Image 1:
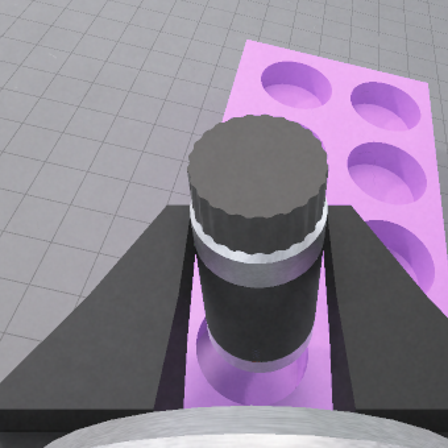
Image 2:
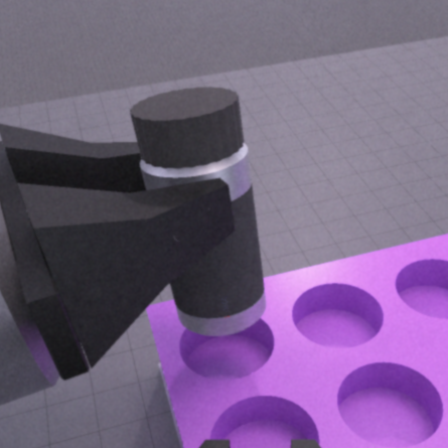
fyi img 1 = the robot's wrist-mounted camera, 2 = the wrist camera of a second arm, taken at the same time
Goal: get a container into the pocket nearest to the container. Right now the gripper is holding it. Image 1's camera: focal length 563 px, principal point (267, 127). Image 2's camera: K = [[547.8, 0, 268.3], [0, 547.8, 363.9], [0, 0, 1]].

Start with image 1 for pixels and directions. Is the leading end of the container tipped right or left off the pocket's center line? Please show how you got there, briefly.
Leading end at (260, 322)
50 mm back along its center line: (258, 215)
If it were straight, that would be at (299, 219)
The difference has a component of 39.2 px left
At about 4.41 px/mm, that's 39.2 / 4.41 = 8.9 mm
Its top leans asin(8.9 / 50) = 10° that way, so its leading end points right
So: Right
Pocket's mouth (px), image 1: (252, 346)
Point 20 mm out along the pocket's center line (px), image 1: (264, 314)
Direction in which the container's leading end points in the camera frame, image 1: [0.00, 0.72, 0.69]
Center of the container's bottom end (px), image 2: (223, 312)
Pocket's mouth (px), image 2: (226, 342)
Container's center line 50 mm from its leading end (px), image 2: (196, 170)
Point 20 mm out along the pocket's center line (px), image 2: (222, 303)
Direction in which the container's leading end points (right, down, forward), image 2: [0.10, 0.75, 0.65]
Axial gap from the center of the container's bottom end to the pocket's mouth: 15.2 mm
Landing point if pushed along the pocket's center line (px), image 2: (226, 342)
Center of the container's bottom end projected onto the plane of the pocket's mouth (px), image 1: (252, 346)
